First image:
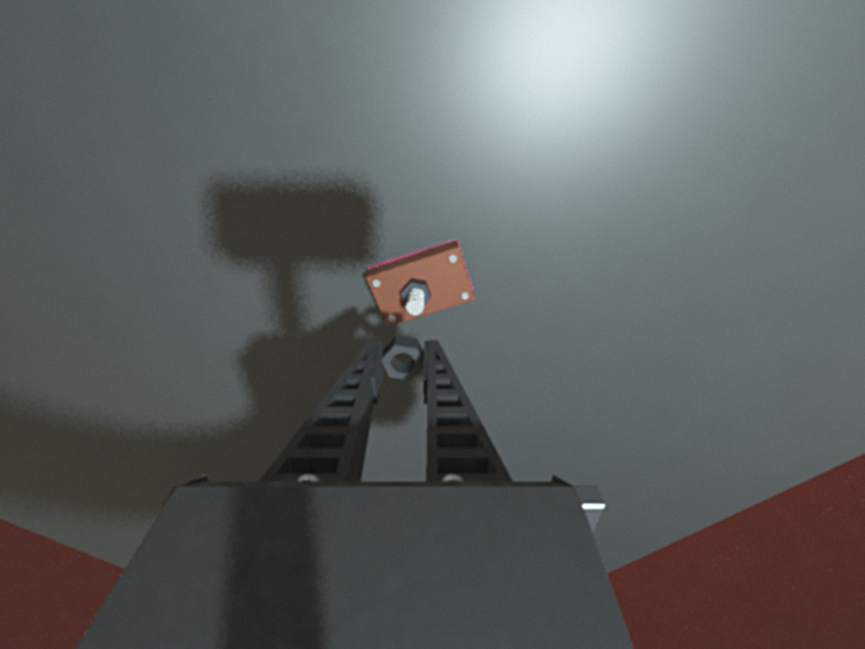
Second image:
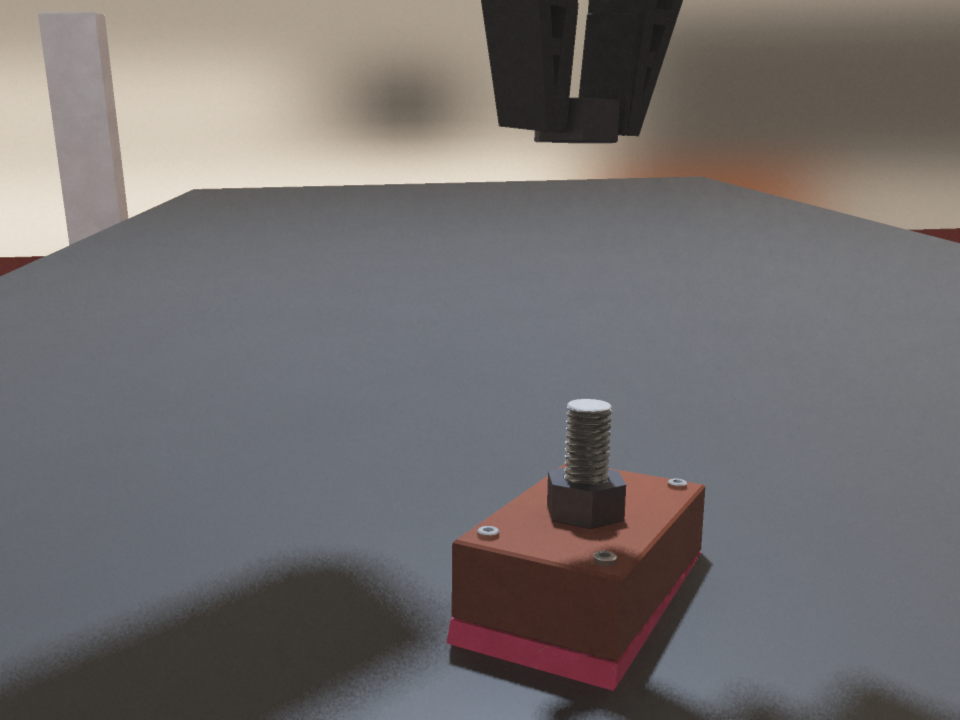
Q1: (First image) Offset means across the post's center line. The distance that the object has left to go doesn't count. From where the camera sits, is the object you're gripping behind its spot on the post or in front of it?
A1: In front
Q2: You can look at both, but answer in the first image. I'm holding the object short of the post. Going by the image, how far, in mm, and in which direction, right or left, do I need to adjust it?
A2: 2.8 mm, right
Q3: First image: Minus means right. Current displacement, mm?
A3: 2.8 mm
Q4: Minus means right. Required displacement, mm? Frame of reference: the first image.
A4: -2.8 mm
